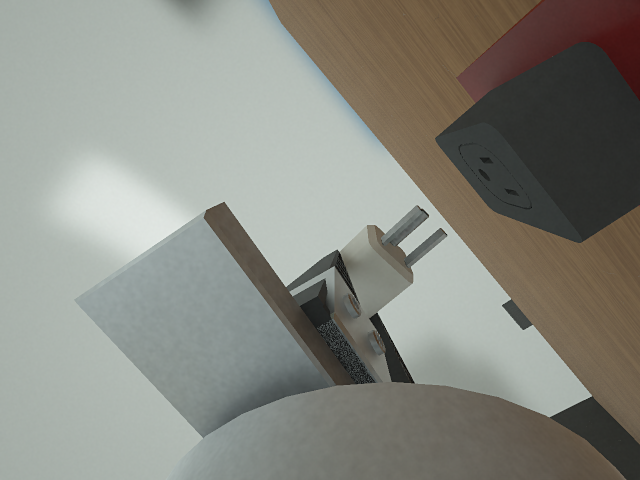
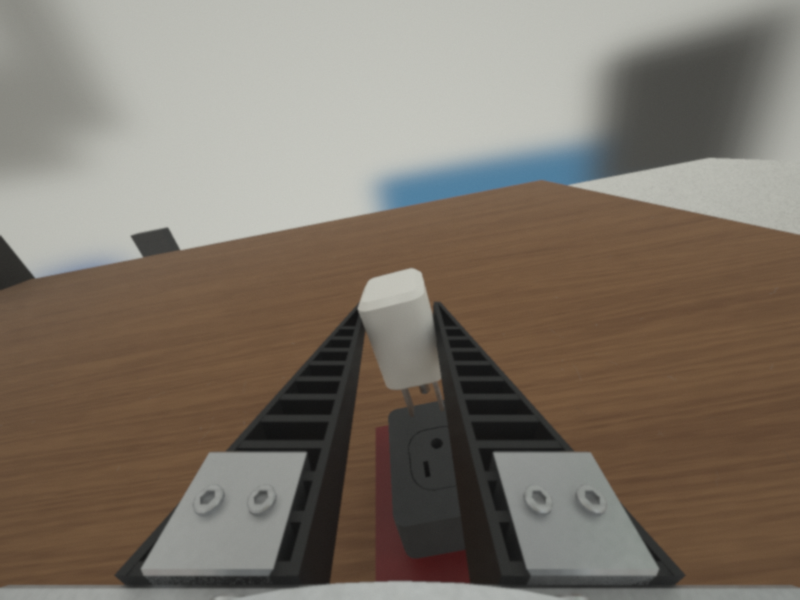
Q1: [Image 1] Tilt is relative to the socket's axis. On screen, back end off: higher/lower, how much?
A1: Lower, 4°
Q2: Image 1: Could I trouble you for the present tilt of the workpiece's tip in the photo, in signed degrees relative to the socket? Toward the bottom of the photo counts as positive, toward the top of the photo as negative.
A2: -4°
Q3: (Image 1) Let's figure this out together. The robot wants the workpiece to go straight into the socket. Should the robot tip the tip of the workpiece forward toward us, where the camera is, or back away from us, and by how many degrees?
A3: Back away from us, 5 degrees.
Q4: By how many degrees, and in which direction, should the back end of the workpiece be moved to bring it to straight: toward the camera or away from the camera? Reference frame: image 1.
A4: 5°, toward the camera
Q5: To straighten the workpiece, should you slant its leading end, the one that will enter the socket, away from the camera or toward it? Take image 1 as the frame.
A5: away
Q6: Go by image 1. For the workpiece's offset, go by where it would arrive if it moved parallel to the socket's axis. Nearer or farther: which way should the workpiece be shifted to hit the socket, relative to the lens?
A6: Nearer
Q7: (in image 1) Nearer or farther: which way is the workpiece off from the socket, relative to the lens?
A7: Farther
